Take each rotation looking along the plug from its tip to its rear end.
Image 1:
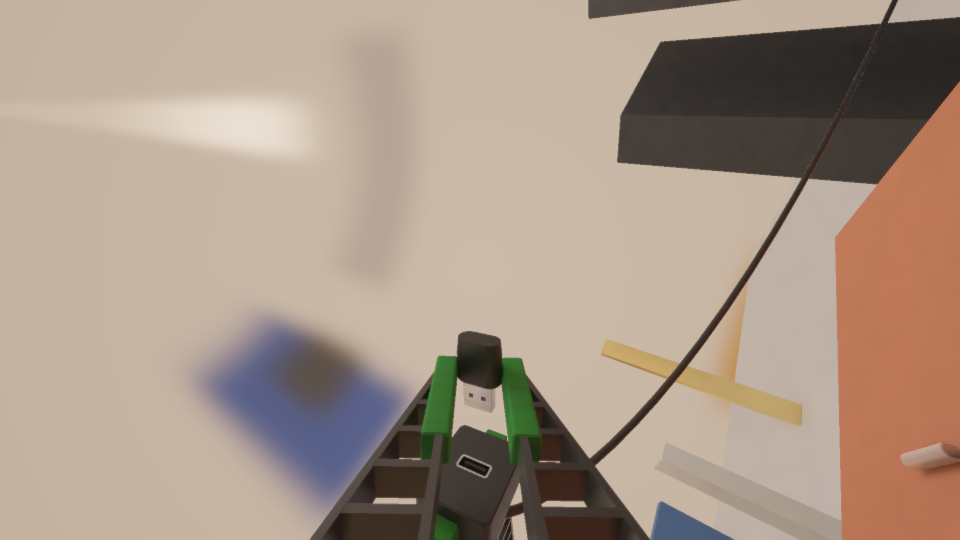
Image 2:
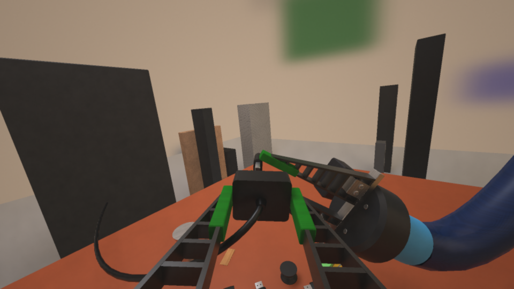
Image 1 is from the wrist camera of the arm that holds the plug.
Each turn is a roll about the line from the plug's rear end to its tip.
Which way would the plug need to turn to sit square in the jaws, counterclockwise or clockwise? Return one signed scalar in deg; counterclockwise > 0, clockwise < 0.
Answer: -26
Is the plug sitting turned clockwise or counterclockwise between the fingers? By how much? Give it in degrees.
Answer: Counterclockwise, 26°
